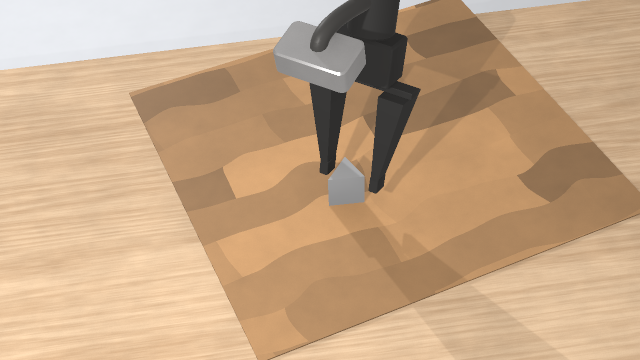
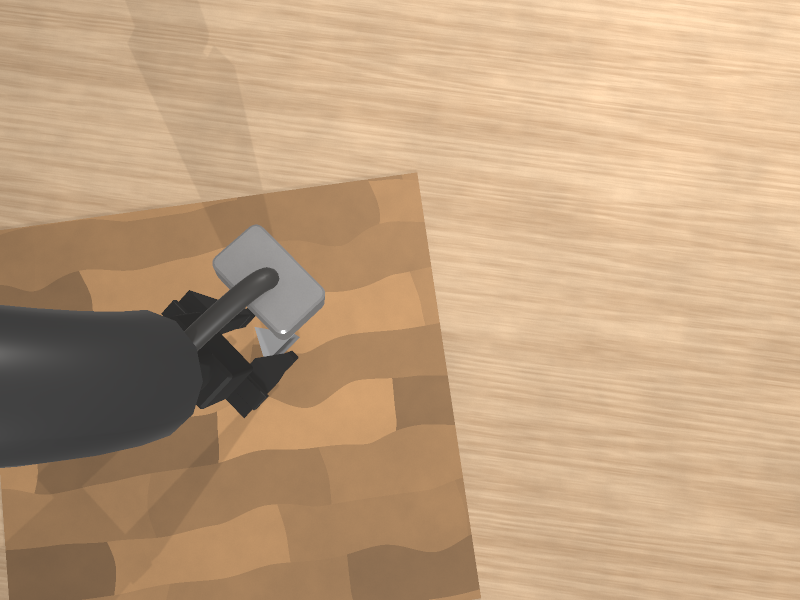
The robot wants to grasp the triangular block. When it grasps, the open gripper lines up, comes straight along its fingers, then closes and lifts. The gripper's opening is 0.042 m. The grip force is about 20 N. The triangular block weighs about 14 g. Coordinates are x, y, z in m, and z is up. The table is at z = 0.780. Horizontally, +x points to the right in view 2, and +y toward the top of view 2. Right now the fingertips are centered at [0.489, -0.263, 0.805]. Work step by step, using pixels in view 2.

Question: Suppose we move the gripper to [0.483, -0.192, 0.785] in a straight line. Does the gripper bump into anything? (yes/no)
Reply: Path of the gripper's tip: [268, 338] to [267, 259]
Height above the table: 0.025 m to 0.005 m
After 0.010 m, a finger hits the triangular block at [274, 353].
Answer: yes
